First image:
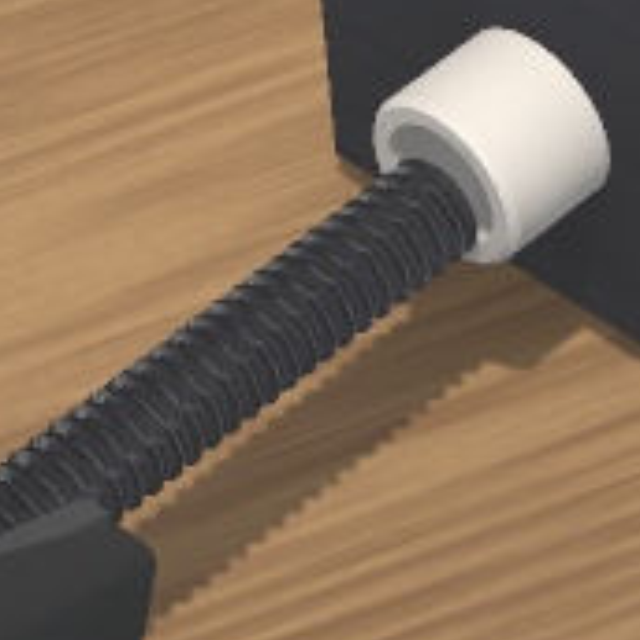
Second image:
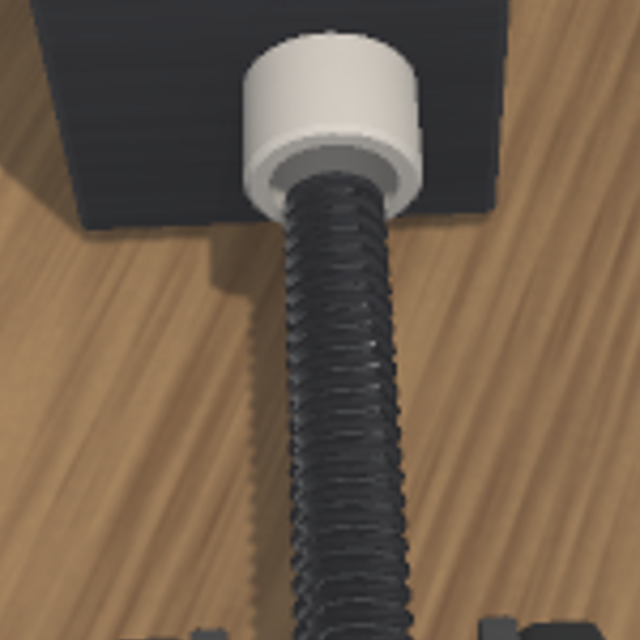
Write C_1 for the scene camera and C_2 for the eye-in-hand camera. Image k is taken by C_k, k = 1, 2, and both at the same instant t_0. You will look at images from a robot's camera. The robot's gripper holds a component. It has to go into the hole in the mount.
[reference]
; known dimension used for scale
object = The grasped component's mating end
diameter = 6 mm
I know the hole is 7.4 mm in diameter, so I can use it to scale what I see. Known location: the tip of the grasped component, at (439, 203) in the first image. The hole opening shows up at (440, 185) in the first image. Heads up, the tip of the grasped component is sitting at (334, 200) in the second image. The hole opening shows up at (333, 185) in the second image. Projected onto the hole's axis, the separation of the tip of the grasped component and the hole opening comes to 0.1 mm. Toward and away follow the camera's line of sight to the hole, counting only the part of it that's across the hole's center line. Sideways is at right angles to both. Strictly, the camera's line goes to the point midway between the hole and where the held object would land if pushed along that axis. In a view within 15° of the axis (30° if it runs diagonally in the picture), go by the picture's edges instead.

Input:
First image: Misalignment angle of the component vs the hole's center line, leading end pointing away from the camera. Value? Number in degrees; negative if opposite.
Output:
0
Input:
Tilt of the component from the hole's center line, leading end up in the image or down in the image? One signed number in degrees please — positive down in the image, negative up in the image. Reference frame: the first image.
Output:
0
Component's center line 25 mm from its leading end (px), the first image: (68, 486)
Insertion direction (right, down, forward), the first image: [0.59, -0.46, 0.66]
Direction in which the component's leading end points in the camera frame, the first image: [0.59, -0.46, 0.66]
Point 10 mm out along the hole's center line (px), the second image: (340, 334)
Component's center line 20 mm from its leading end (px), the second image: (348, 518)
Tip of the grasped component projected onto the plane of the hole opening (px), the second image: (334, 197)
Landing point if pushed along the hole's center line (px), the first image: (441, 201)
